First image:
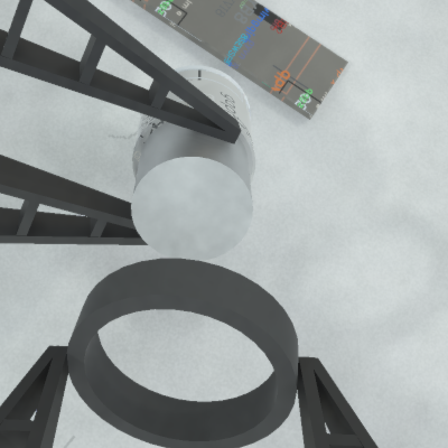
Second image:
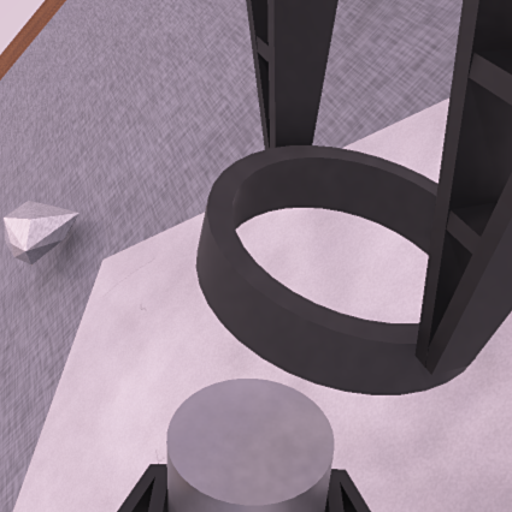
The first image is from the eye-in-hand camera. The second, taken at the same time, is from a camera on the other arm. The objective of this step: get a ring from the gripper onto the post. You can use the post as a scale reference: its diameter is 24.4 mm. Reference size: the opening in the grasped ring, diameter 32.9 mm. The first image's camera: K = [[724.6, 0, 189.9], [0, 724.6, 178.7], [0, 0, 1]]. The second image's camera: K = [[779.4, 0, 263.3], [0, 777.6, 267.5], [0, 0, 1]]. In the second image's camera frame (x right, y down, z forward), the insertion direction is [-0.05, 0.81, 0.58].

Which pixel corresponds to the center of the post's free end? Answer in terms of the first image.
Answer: (191, 211)
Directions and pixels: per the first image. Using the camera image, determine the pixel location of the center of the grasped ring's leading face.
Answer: (187, 340)
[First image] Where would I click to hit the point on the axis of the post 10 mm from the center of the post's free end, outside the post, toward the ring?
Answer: (190, 238)
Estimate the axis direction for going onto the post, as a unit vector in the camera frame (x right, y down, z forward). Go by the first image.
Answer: [0.02, -0.48, 0.88]
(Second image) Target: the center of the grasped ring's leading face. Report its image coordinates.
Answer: (341, 282)
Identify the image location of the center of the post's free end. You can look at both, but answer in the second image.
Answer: (250, 436)
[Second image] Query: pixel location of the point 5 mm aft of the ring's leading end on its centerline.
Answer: (352, 253)
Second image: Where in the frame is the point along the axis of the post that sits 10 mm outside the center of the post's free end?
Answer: (254, 386)
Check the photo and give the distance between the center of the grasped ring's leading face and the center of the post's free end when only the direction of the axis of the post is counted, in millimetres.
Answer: 25.1 mm
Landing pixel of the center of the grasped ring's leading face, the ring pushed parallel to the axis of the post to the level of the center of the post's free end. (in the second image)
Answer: (323, 415)
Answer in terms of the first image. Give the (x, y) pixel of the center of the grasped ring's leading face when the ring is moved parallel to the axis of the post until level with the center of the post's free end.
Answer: (190, 259)
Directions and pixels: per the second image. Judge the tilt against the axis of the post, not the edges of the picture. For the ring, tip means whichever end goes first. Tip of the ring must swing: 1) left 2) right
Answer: 2
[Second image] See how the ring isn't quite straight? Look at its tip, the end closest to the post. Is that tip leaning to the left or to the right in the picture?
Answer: Left
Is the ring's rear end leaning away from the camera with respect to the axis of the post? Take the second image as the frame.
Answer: No
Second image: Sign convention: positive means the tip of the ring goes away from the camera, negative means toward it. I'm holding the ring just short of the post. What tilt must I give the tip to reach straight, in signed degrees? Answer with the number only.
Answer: -3
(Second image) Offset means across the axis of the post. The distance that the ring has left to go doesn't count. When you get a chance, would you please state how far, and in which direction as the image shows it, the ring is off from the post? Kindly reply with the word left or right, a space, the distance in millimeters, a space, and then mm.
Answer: right 10.4 mm
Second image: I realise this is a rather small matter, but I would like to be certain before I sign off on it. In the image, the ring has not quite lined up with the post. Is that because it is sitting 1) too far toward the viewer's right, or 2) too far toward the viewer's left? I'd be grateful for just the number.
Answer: 1
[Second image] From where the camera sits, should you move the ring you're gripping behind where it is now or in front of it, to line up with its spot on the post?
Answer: In front
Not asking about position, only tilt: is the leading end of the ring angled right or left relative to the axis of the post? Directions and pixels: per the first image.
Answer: Right
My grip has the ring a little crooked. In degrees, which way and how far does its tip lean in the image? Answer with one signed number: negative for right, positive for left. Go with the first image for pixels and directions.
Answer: -7°
